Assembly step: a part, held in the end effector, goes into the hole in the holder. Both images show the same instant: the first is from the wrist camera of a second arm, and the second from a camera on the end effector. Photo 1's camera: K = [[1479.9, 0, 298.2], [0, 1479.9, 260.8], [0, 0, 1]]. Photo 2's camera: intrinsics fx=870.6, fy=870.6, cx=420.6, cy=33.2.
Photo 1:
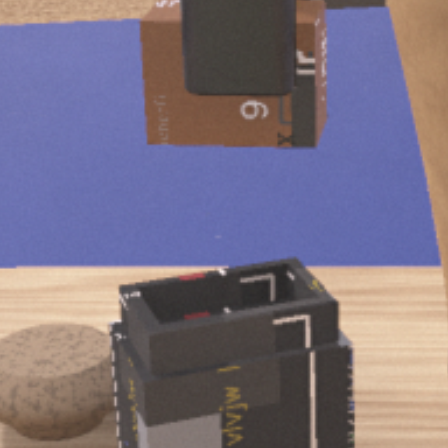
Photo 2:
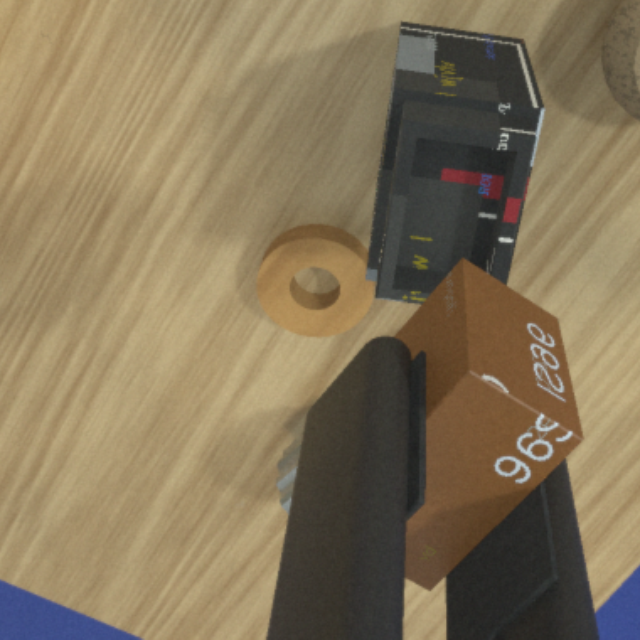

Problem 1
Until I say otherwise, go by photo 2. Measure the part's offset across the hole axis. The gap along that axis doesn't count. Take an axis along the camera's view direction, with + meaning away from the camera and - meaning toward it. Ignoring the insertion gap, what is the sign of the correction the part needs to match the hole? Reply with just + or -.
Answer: -
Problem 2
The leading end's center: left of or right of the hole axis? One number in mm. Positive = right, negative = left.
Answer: -1.8
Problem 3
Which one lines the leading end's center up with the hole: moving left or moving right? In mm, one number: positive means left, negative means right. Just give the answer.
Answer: -1.8
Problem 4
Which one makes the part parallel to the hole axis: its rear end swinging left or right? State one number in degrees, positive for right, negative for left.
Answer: 0.0
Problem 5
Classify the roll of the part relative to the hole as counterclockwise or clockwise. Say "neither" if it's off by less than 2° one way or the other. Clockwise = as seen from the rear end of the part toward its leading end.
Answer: clockwise
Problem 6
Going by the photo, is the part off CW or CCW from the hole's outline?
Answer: It's off 27.6° CW.
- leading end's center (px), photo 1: (239, 132)
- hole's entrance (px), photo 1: (226, 292)
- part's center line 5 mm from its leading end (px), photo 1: (238, 104)
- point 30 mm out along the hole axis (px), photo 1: (220, 135)
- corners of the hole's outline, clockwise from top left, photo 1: (136, 288), (288, 263), (319, 297), (160, 324)
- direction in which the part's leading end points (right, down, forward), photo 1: [0.02, 0.92, 0.39]
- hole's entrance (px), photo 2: (452, 222)
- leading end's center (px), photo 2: (445, 359)
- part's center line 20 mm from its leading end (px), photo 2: (448, 476)
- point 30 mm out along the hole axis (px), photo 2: (458, 338)
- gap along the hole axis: 30.7 mm
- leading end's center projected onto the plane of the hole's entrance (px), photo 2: (442, 236)
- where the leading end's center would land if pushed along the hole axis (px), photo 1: (245, 292)
